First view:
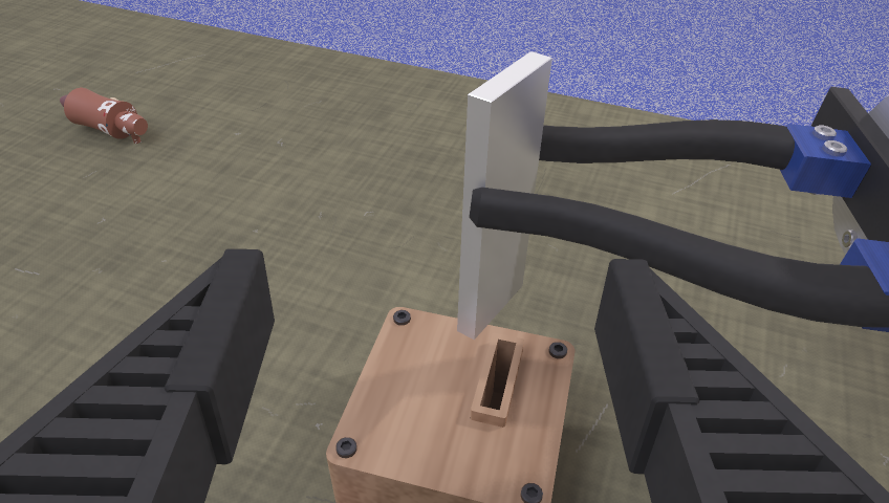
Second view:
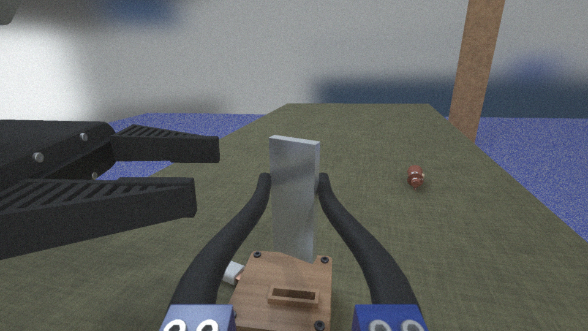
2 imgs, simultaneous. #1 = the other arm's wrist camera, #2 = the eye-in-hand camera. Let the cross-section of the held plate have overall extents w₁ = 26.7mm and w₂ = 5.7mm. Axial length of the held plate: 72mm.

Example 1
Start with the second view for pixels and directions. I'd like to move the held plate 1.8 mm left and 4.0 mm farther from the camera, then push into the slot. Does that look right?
No. That move goes the wrong way. Turn the held plate 20 degrees counterclockwise, as seen from its back end. Move the held plate 1.8 mm left and 4.0 mm closer to the camera. Then push it straight in.
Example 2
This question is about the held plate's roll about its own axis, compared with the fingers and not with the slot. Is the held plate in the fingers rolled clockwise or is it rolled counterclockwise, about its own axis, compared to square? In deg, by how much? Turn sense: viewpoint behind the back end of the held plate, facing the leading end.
clockwise, 29 degrees
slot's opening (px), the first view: (498, 372)
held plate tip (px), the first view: (491, 308)
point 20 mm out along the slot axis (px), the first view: (503, 330)
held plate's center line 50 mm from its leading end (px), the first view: (504, 160)
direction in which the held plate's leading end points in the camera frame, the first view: [-0.02, 0.76, 0.65]
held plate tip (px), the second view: (294, 254)
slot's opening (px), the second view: (293, 293)
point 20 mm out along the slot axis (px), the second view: (292, 268)
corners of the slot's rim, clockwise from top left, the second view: (273, 288), (315, 292), (314, 300), (271, 295)
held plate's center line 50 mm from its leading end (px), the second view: (293, 179)
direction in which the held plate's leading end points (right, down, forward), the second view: [0.01, 0.93, 0.37]
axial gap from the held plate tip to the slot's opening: 27.4 mm
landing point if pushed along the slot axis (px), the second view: (296, 288)
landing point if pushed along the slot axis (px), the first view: (486, 367)
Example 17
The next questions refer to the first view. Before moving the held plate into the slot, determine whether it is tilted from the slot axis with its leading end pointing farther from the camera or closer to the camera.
closer
